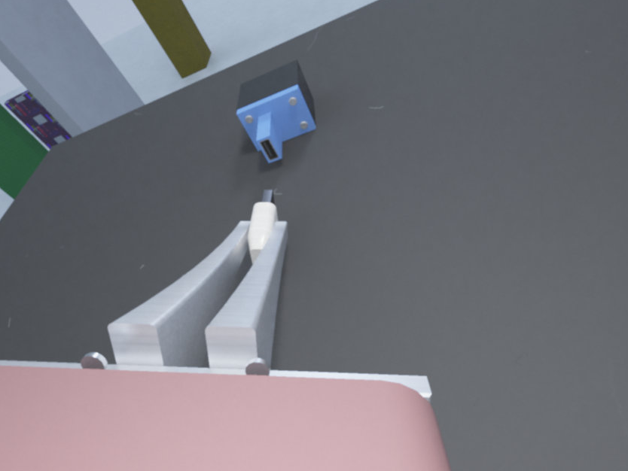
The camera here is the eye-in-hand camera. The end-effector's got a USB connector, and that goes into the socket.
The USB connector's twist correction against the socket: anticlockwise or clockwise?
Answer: The twist correction is anticlockwise.
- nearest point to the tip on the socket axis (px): (266, 201)
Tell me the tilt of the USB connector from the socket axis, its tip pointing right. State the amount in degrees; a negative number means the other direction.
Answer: 5
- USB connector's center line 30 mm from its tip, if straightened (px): (267, 243)
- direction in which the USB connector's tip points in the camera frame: [0.06, -0.76, 0.65]
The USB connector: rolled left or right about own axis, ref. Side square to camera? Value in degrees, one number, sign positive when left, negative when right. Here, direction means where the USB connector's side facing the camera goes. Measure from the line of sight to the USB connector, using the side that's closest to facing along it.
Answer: 14
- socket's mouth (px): (269, 149)
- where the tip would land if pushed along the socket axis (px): (271, 147)
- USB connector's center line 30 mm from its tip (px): (261, 244)
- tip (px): (269, 199)
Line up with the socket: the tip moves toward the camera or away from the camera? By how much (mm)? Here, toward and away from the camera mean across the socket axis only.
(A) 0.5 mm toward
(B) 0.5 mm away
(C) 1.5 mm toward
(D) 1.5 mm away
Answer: D
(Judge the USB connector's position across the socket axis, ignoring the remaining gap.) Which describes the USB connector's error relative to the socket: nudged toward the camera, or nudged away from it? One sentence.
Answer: It's nudged toward the camera.
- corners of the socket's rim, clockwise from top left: (260, 142), (268, 139), (278, 156), (270, 159)
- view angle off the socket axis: 33°
